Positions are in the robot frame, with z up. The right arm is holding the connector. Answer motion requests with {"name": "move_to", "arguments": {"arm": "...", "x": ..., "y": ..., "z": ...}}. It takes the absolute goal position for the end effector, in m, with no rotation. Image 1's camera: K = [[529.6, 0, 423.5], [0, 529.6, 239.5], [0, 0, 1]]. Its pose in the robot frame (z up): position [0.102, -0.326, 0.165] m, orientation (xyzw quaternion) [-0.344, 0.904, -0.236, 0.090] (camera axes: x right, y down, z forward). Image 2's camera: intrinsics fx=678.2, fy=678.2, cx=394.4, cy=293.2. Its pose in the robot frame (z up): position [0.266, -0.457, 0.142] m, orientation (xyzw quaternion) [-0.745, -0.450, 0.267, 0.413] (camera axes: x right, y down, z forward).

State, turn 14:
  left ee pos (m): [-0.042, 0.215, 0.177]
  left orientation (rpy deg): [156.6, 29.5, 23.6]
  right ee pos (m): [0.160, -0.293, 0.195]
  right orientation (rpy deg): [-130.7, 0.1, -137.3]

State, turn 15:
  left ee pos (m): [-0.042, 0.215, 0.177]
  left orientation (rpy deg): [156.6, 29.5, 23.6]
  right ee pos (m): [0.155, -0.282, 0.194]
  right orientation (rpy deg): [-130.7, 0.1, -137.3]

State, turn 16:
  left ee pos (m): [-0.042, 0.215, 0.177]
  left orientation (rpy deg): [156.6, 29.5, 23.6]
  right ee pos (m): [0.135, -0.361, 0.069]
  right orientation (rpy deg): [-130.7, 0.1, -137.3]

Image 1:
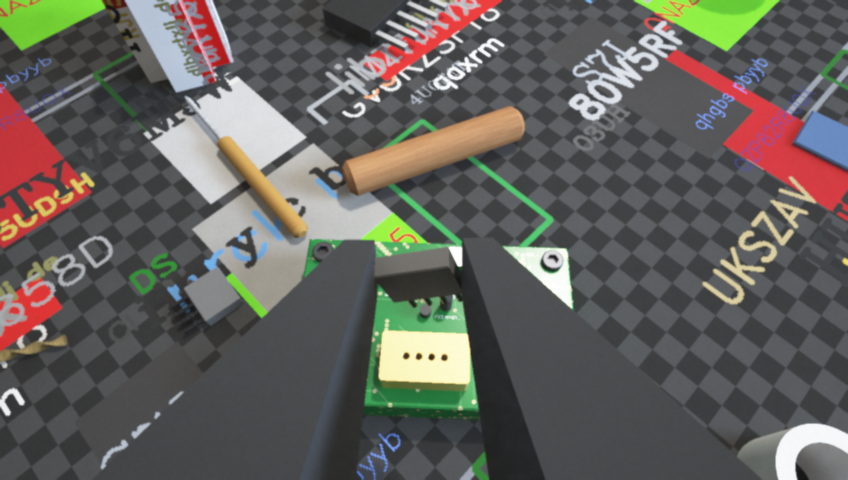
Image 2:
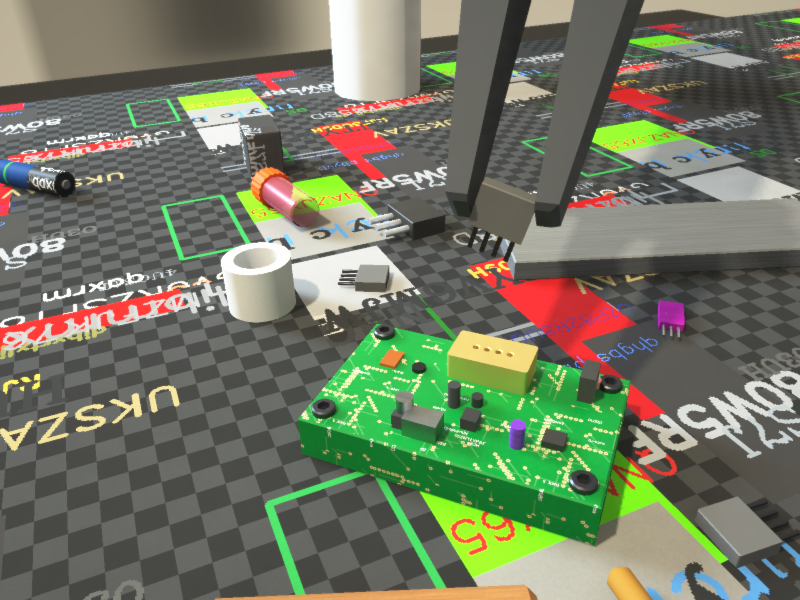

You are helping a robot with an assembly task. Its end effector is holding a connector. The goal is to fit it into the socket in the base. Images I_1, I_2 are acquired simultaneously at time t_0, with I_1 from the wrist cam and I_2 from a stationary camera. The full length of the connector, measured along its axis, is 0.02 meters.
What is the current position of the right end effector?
[0.135, -0.361, 0.069]
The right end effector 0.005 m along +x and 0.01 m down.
{"name": "move_to", "arguments": {"arm": "right", "x": 0.140, "y": -0.361, "z": 0.059}}
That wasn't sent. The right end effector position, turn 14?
[0.160, -0.293, 0.195]
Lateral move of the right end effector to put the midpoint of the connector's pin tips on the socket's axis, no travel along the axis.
{"name": "move_to", "arguments": {"arm": "right", "x": 0.136, "y": -0.358, "z": 0.069}}
